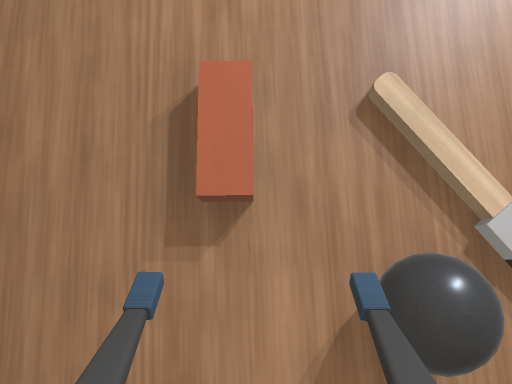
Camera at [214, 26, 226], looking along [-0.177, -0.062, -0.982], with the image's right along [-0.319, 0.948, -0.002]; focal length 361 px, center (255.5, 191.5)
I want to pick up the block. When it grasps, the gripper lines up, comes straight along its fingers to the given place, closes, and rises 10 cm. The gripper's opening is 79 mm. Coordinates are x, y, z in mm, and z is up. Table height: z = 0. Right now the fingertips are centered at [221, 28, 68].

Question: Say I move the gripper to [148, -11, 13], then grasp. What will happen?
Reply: It's held firmly, and lifts cleanly.
